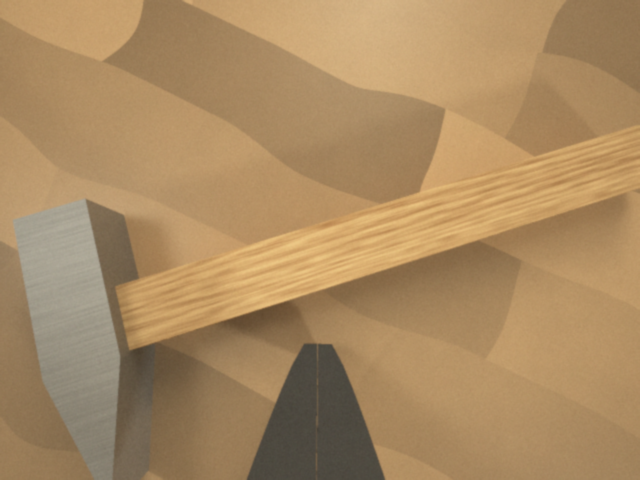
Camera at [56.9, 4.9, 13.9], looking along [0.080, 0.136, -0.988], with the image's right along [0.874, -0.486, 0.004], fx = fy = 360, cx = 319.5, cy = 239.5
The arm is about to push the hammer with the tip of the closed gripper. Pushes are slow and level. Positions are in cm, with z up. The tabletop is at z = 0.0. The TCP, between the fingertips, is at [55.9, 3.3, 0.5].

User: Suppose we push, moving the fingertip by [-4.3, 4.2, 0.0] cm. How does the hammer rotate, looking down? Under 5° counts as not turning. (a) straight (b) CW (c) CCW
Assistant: c
